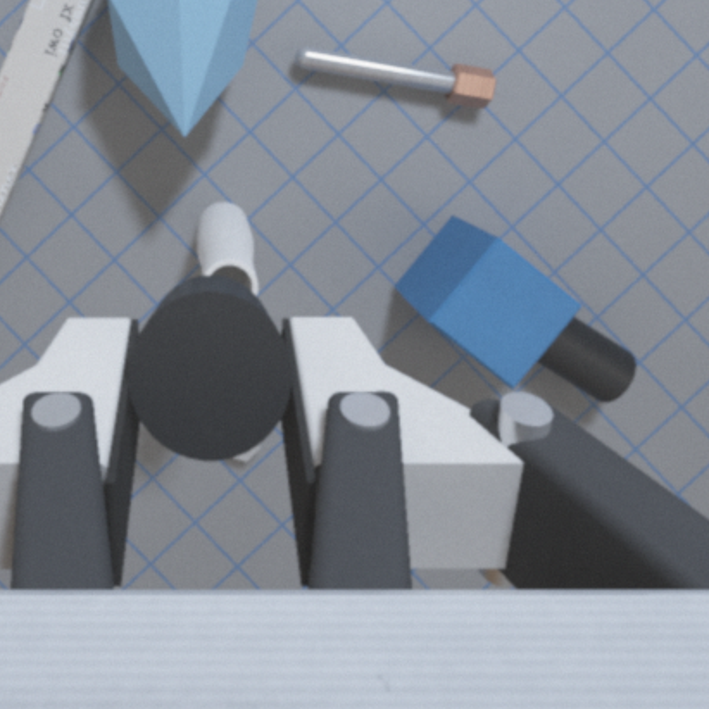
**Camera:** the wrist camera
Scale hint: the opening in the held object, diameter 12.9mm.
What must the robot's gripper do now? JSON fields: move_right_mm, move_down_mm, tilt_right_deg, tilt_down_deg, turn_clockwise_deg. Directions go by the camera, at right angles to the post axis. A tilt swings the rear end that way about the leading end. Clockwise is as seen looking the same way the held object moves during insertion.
{"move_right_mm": 3.9, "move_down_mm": 5.7, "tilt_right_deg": 0, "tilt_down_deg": 9, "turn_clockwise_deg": 0}
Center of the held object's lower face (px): [210, 336]
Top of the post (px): [229, 288]
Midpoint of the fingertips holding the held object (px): [210, 363]
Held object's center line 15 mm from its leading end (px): [210, 354]
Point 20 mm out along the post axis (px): [232, 315]
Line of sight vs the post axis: 14°
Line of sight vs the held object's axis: 8°
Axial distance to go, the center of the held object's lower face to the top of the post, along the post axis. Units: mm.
Can't tell exactly from nearly end-on: about 40 to 58 mm. A look from the side would help.
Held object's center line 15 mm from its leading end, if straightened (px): [211, 375]
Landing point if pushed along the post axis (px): [210, 260]
